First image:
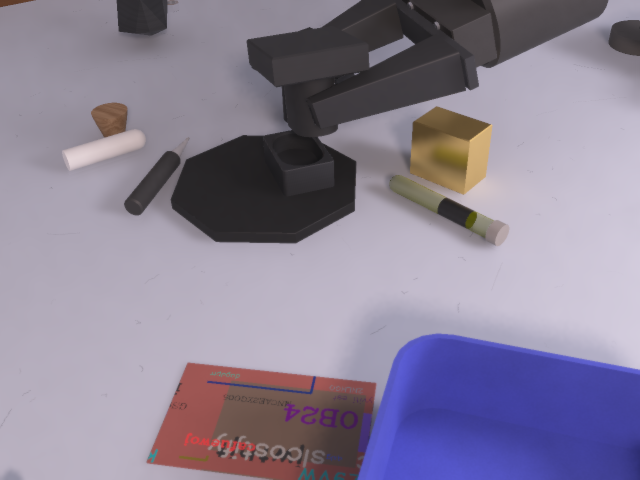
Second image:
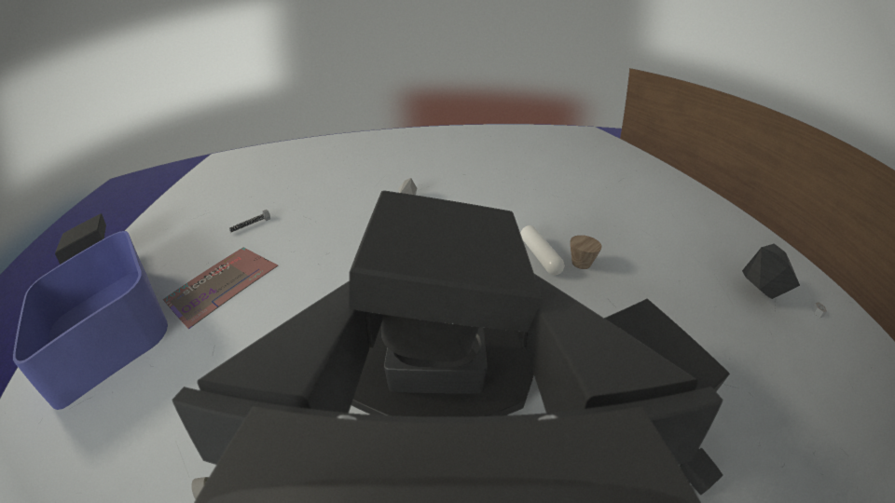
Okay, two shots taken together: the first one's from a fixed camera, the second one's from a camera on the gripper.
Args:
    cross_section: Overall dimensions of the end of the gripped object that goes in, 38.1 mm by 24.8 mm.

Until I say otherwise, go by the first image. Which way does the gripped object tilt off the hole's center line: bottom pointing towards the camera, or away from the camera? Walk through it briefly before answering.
Bottom at (312, 126)
30 mm back along its center line: (308, 75)
If it were straight, that would be at (310, 78)
The difference has a component of 3.9 px away from the camera
At about 0.77 px/mm, that's 3.9 / 0.77 = 5.1 mm
Its rear end leans asin(5.1 / 30) = 10° that way, so its bottom points towards the camera
Answer: towards
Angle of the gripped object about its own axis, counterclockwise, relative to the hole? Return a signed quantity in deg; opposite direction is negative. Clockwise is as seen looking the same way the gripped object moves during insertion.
1
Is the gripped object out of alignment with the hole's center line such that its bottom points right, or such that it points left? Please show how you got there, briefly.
Bottom at (312, 126)
30 mm back along its center line: (308, 75)
If it were straight, that would be at (310, 78)
The difference has a component of 2.8 px left
At about 1.79 px/mm, that's 2.8 / 1.79 = 1.6 mm
Its rear end leans asin(1.6 / 30) = 3° that way, so its bottom points right
Answer: right
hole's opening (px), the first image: (297, 147)
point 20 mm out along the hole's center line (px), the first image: (295, 117)
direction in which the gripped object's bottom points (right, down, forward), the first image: [0.08, 0.88, 0.46]
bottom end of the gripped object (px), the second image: (427, 336)
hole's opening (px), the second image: (436, 343)
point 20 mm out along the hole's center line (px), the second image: (435, 311)
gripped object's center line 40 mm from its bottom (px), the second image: (444, 256)
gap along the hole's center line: 14.1 mm
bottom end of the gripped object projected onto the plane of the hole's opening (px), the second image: (428, 358)
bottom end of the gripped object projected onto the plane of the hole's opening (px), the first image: (313, 147)
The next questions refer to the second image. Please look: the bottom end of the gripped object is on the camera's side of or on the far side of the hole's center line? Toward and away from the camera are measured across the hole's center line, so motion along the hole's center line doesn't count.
camera's side
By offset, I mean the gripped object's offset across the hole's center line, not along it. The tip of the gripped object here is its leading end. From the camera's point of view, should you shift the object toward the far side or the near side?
The far side
